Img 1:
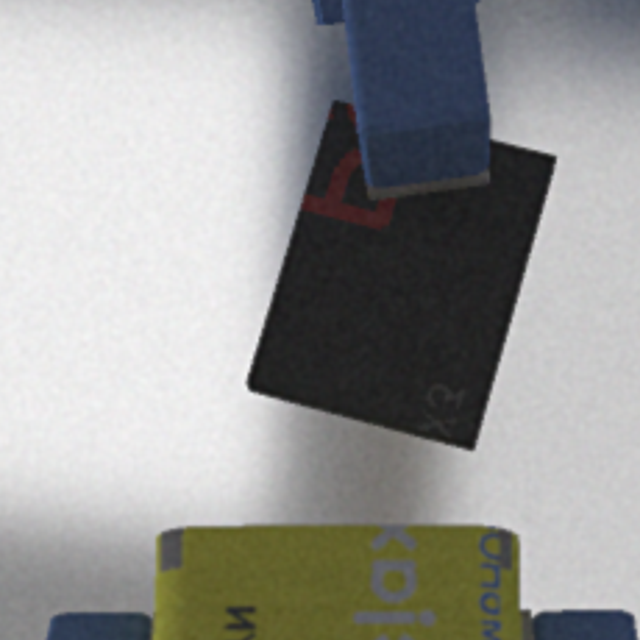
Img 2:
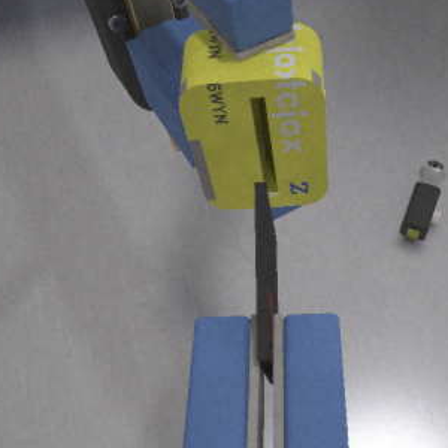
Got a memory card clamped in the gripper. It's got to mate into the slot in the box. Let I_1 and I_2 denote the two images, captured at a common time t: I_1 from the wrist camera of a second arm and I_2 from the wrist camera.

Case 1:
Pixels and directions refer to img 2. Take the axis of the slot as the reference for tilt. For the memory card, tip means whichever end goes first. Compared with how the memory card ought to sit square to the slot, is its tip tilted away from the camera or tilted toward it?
Toward it
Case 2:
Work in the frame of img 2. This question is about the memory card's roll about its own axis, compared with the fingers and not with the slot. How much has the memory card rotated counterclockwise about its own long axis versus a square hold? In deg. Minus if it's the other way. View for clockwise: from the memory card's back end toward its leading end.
1
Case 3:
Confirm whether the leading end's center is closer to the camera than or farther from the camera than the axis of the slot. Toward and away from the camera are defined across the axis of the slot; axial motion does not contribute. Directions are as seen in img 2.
Farther
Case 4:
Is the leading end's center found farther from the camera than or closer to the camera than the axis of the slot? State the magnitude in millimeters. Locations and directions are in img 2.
Farther, 2.0 mm
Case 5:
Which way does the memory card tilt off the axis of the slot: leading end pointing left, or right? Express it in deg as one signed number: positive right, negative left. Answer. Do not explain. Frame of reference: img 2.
-1
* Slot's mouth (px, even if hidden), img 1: x=339, y=563
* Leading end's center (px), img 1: x=359, y=418
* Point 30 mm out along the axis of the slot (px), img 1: x=340, y=277
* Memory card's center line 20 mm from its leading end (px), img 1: x=413, y=237
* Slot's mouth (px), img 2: x=265, y=149
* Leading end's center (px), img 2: x=266, y=212
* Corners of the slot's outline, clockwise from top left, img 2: x=249, y=98, x=264, y=97, x=278, y=192, x=265, y=193
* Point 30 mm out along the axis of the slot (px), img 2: x=265, y=268
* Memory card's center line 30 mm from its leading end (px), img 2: x=269, y=363
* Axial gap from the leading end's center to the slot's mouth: 14.9 mm
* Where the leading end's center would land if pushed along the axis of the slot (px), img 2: x=266, y=157
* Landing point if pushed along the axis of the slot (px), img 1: x=359, y=563
